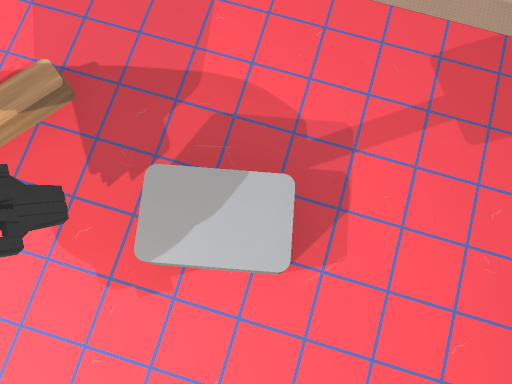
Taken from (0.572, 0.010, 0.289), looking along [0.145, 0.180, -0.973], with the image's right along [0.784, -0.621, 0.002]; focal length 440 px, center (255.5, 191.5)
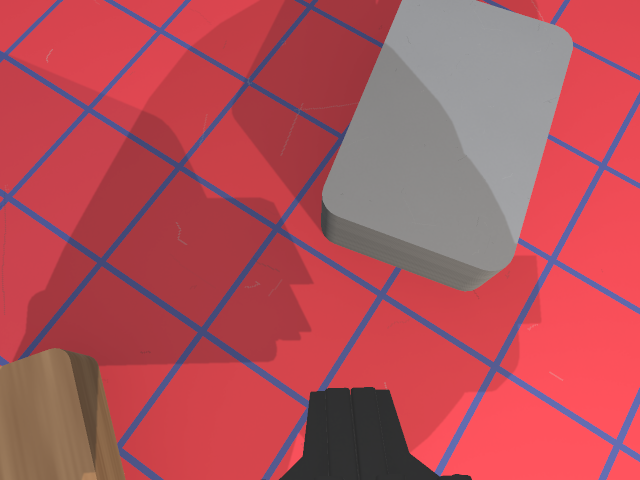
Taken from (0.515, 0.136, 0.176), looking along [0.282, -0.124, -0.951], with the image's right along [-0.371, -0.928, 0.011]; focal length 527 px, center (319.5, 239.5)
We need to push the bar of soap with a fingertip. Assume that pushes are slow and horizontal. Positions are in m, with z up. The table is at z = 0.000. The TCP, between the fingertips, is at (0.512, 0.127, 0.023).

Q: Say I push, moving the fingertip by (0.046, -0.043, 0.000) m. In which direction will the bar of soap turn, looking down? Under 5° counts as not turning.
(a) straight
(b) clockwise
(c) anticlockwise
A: a

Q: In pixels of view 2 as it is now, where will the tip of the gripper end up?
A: (420, 206)

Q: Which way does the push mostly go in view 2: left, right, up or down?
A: up

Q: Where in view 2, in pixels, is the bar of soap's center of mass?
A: (444, 135)

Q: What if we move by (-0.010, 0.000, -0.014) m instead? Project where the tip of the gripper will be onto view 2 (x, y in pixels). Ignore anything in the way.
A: (360, 439)

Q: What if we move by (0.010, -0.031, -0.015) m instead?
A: (423, 335)
